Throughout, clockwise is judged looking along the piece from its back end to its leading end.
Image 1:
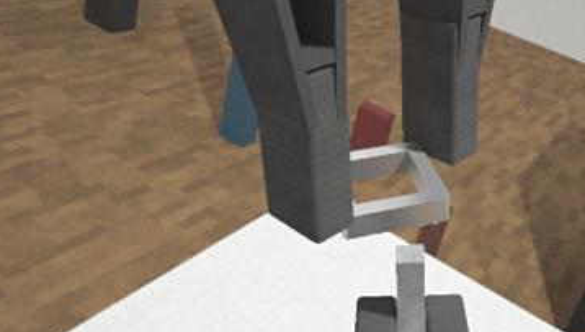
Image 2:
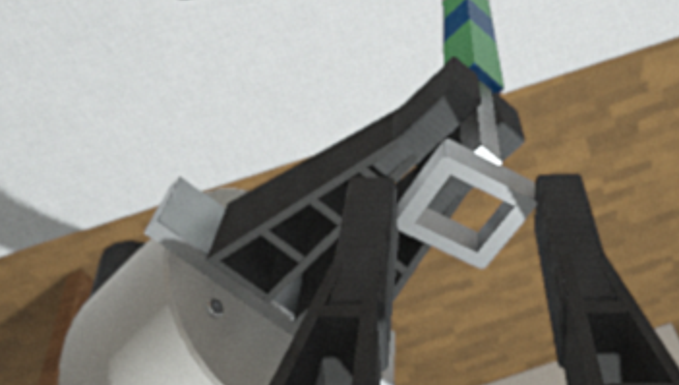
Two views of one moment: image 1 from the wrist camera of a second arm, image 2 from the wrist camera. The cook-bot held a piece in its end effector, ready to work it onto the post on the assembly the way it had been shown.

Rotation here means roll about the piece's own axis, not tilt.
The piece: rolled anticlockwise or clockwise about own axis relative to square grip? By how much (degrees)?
Clockwise, 31°
